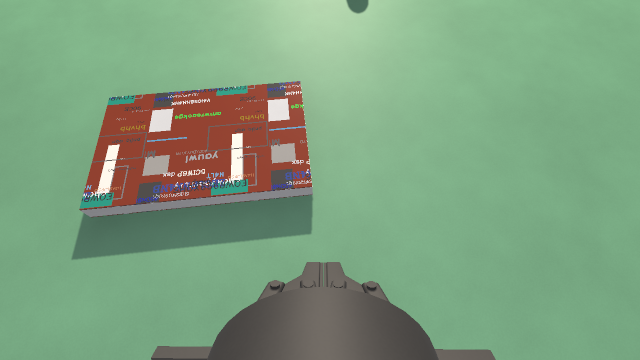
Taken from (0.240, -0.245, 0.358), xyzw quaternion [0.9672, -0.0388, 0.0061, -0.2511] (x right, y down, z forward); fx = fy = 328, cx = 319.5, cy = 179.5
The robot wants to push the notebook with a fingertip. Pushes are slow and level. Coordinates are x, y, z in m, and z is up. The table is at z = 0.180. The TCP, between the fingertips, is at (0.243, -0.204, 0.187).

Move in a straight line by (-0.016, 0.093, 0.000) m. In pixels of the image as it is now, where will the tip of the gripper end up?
(287, 130)

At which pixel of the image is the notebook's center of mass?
(205, 143)

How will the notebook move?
It slides, and turns counterclockwise by about 25° (seen from above).
